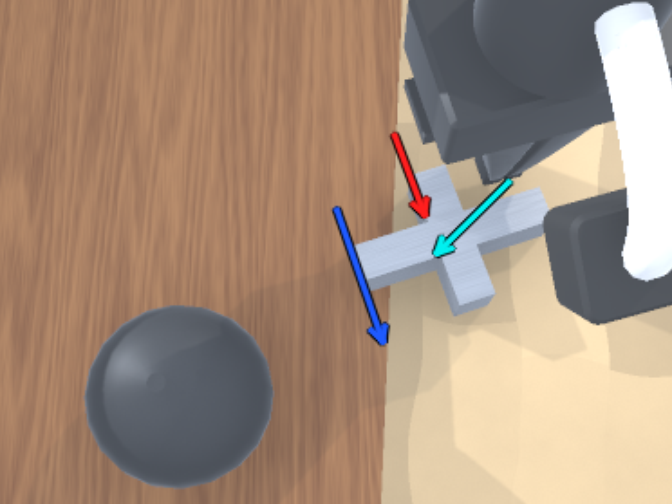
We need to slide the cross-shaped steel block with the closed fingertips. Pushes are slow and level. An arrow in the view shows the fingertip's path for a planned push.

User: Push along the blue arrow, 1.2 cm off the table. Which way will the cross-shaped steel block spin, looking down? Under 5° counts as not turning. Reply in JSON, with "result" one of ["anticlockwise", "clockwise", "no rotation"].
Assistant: {"result": "anticlockwise"}

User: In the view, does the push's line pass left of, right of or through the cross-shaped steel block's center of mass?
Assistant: Left of it

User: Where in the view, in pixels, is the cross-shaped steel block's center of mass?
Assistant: (449, 241)

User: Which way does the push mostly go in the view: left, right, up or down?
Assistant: down

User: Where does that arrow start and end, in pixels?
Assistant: From (336, 209) to (382, 341)
